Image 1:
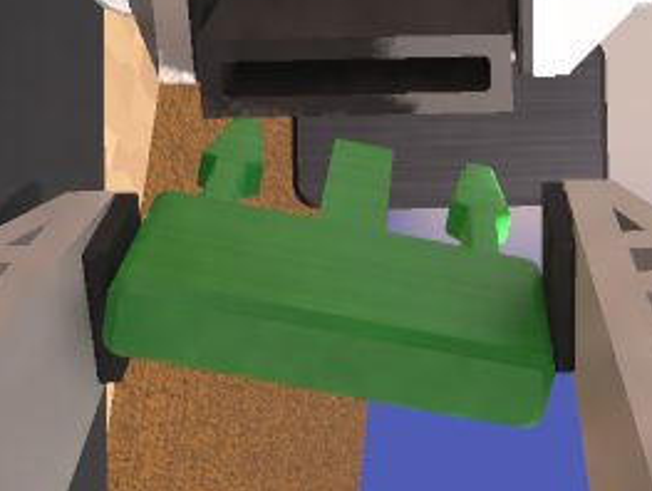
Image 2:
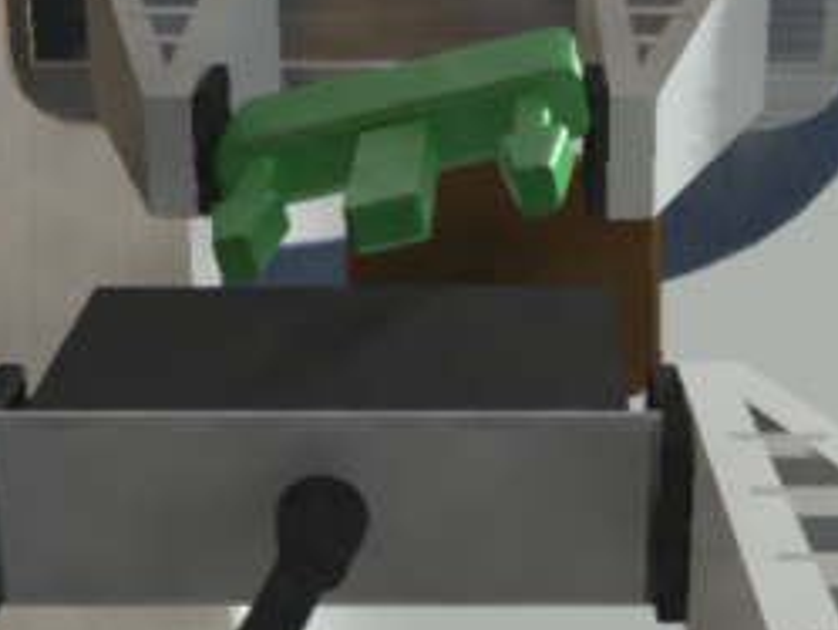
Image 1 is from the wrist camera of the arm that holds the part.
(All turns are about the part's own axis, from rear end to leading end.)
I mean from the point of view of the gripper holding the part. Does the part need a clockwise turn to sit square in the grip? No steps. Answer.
no
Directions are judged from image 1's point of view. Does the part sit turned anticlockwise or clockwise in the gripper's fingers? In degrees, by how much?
13 deg clockwise
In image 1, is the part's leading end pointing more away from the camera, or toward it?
away
